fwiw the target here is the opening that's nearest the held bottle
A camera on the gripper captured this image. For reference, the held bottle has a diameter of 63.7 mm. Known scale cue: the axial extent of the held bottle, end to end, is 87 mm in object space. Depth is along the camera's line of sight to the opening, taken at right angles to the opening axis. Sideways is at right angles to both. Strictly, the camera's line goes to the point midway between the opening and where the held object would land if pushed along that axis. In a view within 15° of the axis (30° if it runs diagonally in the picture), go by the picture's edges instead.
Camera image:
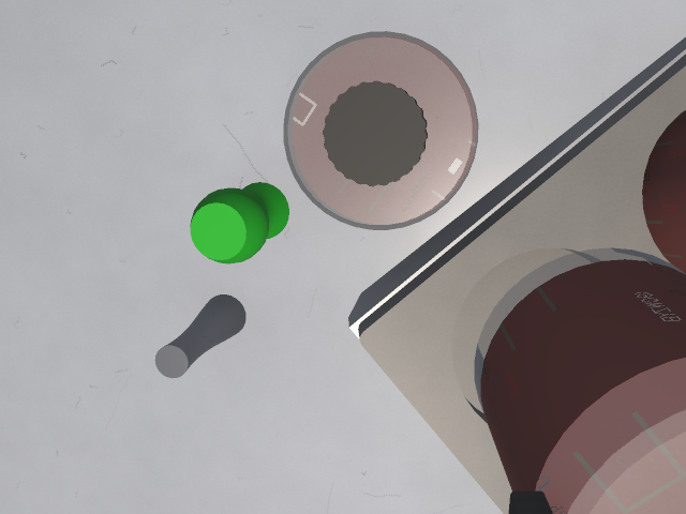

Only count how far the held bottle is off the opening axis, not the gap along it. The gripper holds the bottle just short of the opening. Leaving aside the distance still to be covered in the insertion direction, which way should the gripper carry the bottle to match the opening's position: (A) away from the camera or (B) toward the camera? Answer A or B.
A

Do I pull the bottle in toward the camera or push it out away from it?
Push it out away from the camera, 5.9 mm.

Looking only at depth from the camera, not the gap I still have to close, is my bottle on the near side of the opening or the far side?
It's on the near side.

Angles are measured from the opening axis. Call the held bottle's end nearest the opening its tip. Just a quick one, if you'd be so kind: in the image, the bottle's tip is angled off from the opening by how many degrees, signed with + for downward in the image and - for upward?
-13°

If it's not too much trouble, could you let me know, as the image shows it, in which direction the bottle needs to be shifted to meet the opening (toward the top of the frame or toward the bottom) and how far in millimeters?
Toward the bottom of the frame, 3.2 mm

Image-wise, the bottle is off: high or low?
High

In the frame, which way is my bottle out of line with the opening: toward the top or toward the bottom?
top
